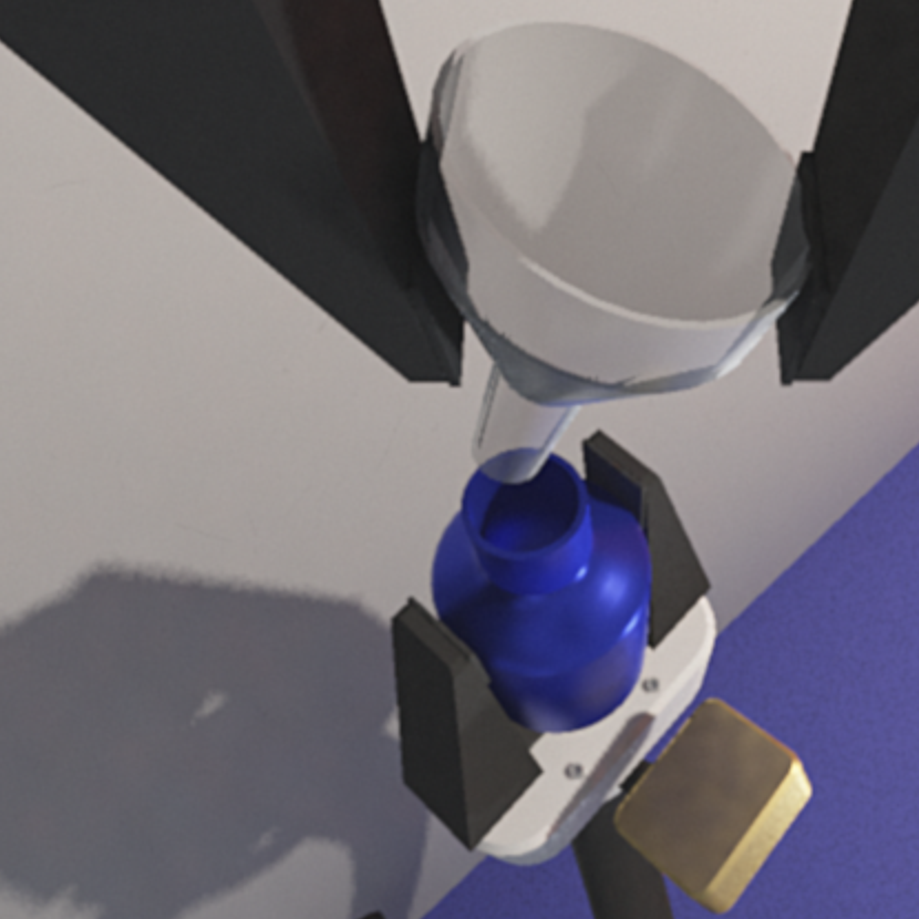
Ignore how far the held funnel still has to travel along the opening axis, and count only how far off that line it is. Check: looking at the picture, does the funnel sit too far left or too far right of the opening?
Too far left
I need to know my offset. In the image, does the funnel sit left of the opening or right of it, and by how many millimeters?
Left of it, 0.7 mm
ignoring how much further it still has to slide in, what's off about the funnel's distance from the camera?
it's too close
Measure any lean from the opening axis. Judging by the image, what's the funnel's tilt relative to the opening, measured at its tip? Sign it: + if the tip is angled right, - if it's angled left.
-19°
